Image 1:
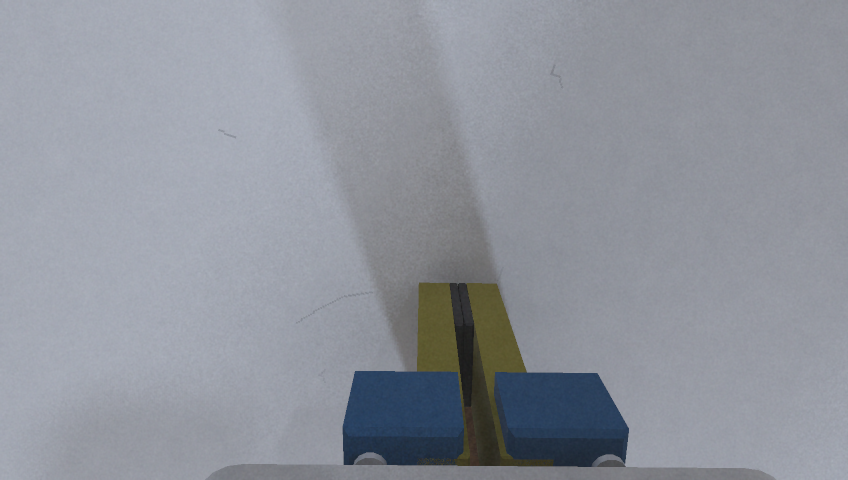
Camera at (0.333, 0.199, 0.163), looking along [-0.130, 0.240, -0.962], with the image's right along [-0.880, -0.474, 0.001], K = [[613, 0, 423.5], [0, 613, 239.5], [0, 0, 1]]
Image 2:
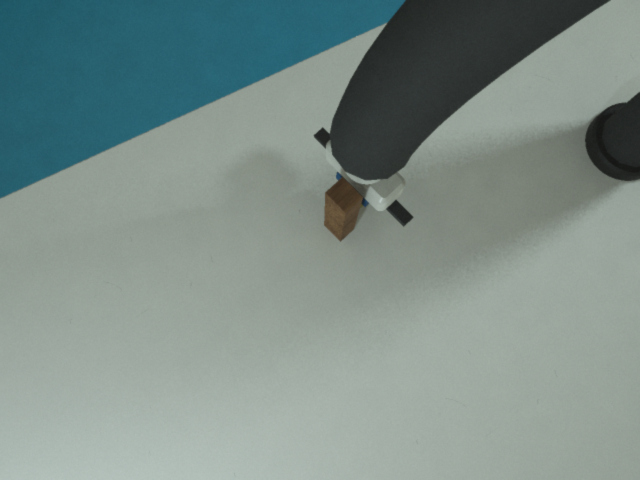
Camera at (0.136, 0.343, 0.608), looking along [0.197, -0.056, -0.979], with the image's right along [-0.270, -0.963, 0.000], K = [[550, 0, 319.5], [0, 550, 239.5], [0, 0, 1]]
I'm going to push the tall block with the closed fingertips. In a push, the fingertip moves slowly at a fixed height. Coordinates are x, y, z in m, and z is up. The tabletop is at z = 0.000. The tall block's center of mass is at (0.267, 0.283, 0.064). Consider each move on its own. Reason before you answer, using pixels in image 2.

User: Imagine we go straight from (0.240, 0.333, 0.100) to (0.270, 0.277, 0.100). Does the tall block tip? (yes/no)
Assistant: Center of mass: (341, 212)
Path: (299, 243) to (347, 198)
The push is 0.100 m up, and the edge of the base is 0.011 m past the center of mass.
Tipping takes table friction over about 0.1, and most tables have more.
Answer: yes

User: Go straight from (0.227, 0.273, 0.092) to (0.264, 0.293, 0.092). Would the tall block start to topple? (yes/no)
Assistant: Center of mass: (341, 212)
Path: (363, 241) to (333, 211)
The push is 0.092 m up, and the edge of the base is 0.015 m past the center of mass.
Tipping takes table friction over about 0.2, and most tables have more.
Answer: yes
